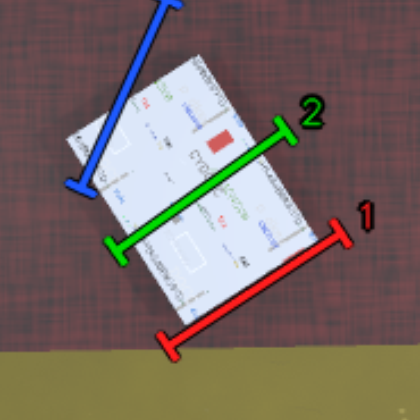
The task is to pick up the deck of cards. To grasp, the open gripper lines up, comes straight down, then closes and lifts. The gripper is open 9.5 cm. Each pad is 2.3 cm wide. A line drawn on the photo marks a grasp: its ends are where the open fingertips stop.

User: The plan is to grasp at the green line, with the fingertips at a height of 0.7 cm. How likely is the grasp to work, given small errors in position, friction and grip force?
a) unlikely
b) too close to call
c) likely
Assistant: c
